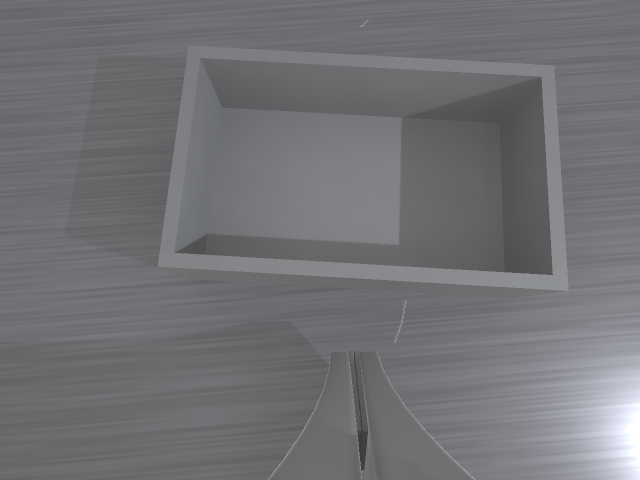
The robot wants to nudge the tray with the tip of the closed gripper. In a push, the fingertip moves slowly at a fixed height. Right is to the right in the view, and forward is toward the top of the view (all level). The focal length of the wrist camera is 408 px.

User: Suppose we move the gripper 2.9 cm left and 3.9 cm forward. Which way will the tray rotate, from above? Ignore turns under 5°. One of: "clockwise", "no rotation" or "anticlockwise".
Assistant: clockwise

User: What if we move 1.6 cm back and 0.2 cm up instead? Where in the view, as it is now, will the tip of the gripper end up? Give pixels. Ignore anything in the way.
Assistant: [354, 431]

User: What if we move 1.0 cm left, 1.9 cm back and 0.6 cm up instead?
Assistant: [318, 446]
